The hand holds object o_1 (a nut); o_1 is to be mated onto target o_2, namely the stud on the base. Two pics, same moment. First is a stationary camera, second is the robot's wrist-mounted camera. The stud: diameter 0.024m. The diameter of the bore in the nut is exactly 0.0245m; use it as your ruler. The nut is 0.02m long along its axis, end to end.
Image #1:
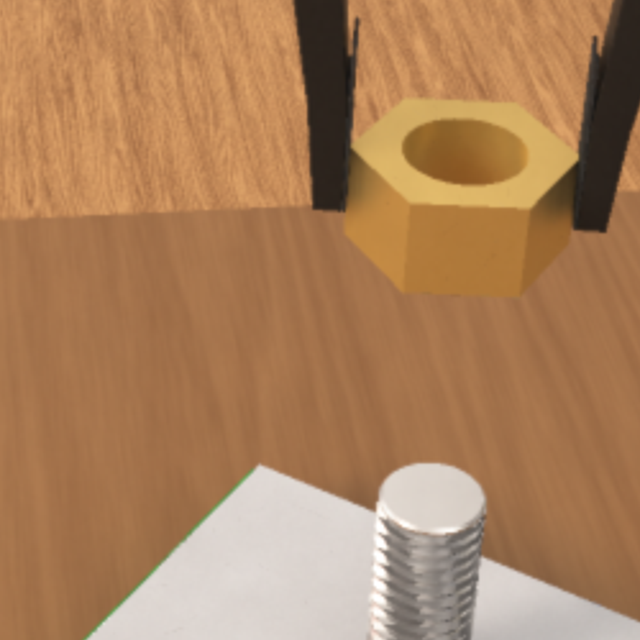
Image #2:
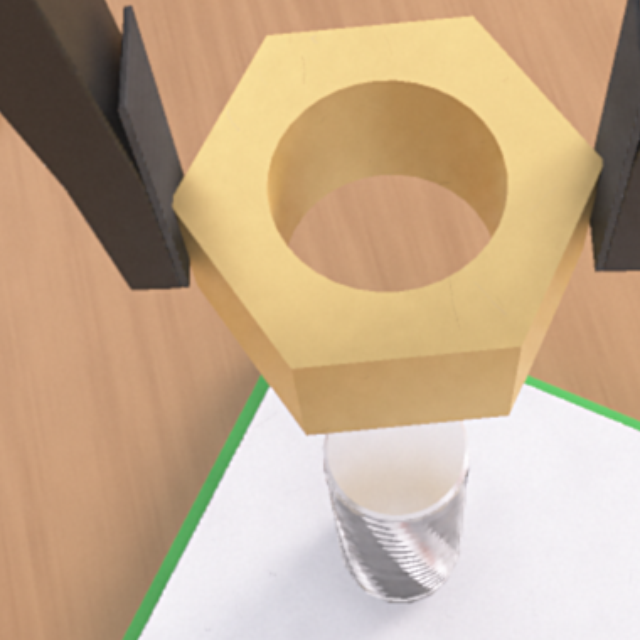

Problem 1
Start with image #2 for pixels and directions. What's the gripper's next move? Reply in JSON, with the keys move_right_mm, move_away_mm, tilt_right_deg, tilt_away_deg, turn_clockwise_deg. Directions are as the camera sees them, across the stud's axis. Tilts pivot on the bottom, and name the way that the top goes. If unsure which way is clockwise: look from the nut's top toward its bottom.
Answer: {"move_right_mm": -0.2, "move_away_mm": 0.0, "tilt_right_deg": 0, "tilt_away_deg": 0, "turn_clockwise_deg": 0}
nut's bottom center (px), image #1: (456, 239)
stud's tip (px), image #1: (432, 495)
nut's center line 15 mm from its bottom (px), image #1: (463, 175)
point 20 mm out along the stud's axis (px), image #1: (440, 422)
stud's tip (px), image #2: (396, 447)
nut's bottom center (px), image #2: (390, 268)
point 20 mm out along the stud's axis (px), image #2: (394, 404)
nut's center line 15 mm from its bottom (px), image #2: (388, 207)
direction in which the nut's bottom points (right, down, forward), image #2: [0.03, 0.42, 0.91]
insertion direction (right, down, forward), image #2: [0.03, 0.42, 0.91]
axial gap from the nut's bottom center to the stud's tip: 65.8 mm
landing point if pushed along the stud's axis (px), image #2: (397, 447)
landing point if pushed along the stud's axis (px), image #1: (431, 495)
